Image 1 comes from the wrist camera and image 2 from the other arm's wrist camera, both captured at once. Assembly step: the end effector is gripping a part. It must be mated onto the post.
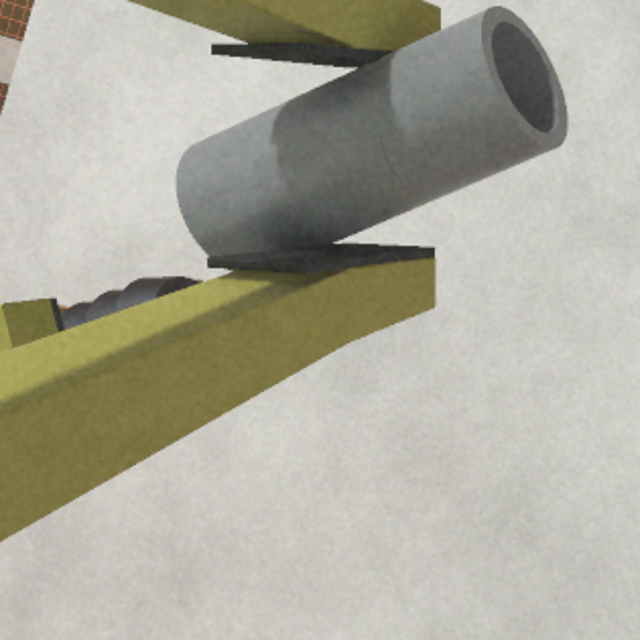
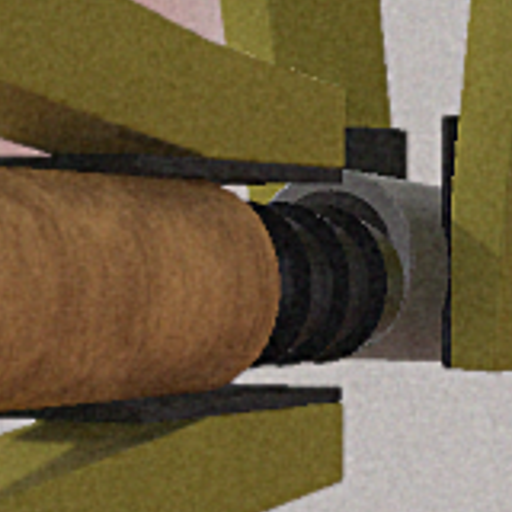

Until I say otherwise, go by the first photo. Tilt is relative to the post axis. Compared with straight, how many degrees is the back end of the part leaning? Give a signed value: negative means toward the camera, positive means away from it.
+3°
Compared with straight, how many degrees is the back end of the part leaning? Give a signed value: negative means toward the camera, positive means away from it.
+3°
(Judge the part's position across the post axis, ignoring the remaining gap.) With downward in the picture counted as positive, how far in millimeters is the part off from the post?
-10.1 mm
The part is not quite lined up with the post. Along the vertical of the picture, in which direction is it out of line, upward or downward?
Upward
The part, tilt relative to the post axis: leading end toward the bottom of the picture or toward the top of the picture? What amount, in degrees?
down, 1°
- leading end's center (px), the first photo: (230, 208)
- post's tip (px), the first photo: (188, 316)
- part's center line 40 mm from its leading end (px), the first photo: (519, 80)
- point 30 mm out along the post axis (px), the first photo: (389, 238)
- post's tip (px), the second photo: (351, 283)
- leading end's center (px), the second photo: (328, 263)
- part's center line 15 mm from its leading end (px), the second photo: (414, 272)
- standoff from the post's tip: 11.4 mm
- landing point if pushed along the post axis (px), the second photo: (248, 263)
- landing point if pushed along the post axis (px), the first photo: (157, 238)
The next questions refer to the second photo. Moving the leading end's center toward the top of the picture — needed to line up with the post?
no
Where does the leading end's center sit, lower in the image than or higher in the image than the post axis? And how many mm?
higher, 1.7 mm
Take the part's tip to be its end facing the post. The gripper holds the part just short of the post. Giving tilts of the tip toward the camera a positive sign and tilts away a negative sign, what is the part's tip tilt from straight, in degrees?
+2°
